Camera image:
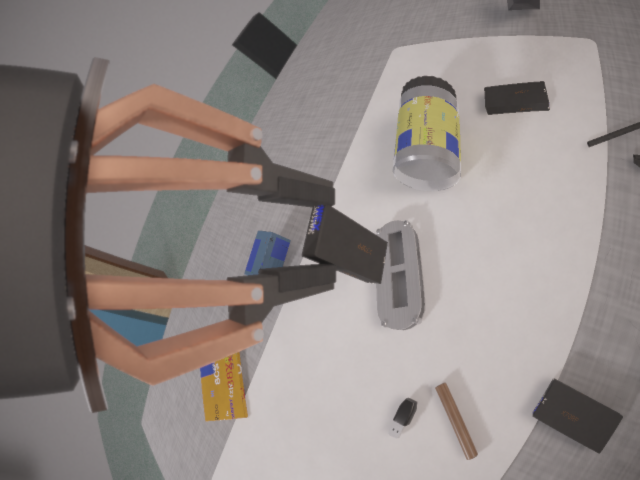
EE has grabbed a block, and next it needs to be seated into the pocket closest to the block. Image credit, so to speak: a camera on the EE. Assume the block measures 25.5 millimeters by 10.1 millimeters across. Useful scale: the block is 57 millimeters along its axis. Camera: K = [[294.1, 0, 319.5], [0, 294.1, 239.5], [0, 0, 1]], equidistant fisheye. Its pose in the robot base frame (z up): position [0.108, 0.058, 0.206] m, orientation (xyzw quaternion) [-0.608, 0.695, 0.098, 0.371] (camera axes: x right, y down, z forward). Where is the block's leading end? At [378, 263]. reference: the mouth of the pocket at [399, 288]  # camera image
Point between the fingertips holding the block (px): [324, 235]
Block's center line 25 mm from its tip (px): [354, 250]
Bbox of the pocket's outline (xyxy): [390, 269, 407, 308]
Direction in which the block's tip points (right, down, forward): [0.66, 0.33, 0.67]
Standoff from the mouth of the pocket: 45.6 mm
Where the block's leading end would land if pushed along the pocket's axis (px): [407, 278]
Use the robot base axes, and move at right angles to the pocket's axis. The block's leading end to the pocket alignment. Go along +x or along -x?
-x
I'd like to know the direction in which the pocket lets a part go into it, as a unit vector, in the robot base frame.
[0.00, 0.00, -1.00]
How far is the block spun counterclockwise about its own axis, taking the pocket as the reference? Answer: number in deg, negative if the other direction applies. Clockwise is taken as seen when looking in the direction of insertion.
-14
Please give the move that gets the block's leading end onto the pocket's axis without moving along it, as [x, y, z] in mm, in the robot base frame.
[-6.4, 7.7, 0.0]
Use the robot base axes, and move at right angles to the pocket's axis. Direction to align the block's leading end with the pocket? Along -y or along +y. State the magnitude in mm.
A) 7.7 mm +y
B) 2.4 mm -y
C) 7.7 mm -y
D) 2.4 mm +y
A
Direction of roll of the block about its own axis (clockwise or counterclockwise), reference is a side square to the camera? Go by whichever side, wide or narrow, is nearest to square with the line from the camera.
Counterclockwise
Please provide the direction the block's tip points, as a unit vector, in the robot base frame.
[-0.02, -0.04, -1.00]
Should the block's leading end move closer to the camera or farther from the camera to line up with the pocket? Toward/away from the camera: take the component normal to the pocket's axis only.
Farther
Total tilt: 3°
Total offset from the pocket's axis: 10.0 mm
